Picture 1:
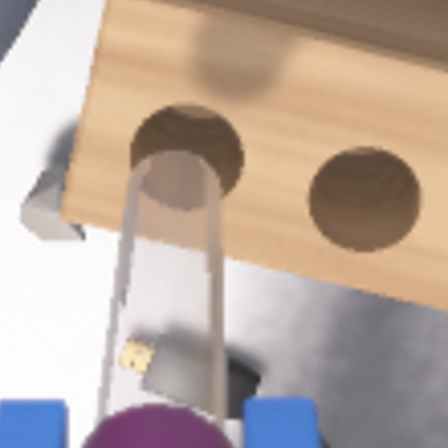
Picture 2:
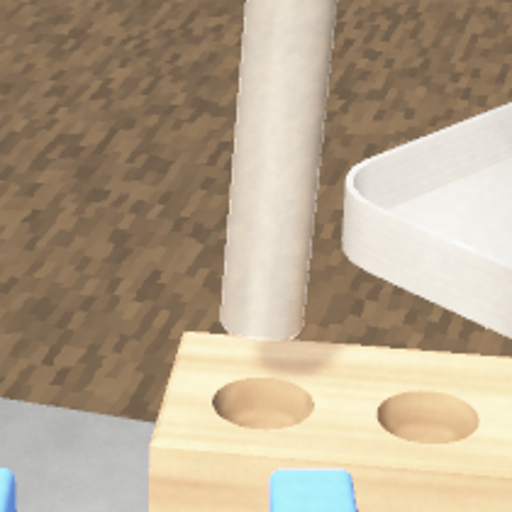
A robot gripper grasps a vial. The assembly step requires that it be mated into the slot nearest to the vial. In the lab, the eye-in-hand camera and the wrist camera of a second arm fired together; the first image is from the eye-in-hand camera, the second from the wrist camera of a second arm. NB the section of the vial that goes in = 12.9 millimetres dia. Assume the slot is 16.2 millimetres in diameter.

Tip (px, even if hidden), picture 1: [173, 193]
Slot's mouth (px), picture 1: [186, 157]
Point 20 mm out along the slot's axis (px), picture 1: [176, 210]
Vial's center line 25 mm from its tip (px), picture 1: [169, 261]
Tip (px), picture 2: [261, 327]
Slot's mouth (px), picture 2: [263, 403]
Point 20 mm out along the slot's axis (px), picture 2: [267, 290]
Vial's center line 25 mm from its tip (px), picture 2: [275, 175]
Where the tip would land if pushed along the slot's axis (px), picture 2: [258, 403]
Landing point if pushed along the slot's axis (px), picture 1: [180, 158]

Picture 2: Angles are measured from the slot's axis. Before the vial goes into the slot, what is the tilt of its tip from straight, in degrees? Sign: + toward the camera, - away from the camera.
+3°

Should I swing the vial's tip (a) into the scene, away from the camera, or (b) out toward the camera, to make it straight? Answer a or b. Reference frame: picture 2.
a

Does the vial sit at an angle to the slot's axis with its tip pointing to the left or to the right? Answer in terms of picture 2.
Left

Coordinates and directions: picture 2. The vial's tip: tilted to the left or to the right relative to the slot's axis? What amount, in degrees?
3° left

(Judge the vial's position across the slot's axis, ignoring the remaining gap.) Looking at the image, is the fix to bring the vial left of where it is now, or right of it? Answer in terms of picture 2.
The fix is to bring it right.

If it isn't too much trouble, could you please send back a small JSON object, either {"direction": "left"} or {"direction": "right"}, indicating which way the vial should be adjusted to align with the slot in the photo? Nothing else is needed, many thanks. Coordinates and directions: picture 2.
{"direction": "right"}

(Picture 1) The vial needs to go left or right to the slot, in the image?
Right

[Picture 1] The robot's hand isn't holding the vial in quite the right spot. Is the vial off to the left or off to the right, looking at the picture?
It's off to the left.
